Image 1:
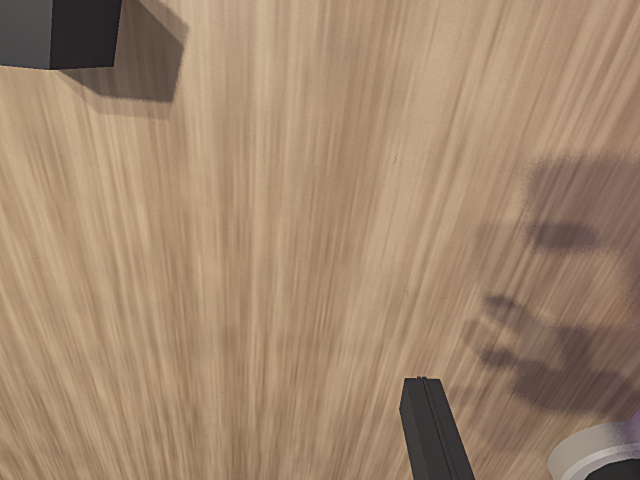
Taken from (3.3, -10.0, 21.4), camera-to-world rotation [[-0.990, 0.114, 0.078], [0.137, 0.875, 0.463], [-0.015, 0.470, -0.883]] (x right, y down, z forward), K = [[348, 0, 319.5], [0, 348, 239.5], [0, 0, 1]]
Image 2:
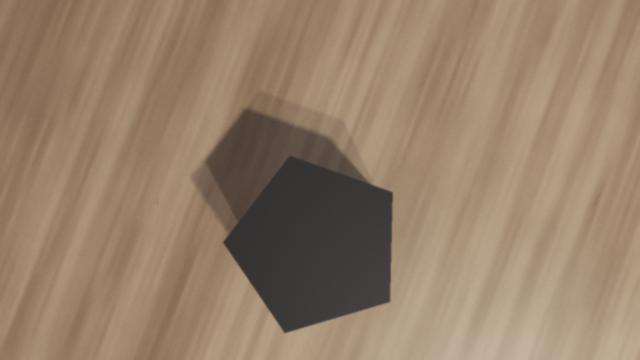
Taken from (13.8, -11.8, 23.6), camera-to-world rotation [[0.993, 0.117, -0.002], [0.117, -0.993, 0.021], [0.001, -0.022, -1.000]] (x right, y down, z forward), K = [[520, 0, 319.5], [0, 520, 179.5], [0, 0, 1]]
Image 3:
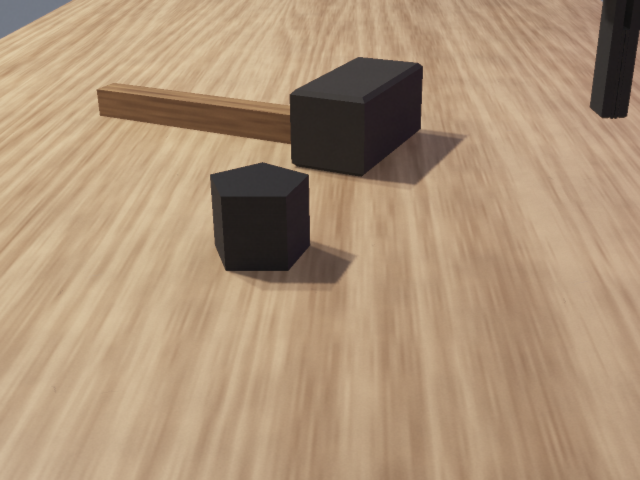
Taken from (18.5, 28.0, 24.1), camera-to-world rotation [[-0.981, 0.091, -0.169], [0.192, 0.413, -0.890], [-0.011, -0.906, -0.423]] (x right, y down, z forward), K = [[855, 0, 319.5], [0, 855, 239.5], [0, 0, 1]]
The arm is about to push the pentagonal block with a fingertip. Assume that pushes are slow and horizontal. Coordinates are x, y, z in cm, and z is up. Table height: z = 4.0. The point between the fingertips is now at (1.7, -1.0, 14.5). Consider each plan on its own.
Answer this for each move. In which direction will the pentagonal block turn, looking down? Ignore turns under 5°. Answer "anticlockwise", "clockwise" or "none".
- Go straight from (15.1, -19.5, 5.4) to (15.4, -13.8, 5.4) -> anticlockwise
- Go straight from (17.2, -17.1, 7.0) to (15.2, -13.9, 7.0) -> anticlockwise
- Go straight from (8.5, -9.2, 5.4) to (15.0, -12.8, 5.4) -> clockwise
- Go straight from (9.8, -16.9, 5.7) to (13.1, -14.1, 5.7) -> none
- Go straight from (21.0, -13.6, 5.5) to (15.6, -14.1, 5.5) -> clockwise
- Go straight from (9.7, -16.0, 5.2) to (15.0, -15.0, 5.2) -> anticlockwise
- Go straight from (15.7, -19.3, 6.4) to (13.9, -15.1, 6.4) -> clockwise
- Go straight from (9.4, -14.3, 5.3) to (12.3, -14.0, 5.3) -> none
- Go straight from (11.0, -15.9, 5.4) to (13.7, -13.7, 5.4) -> none
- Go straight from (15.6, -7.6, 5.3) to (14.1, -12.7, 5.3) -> none
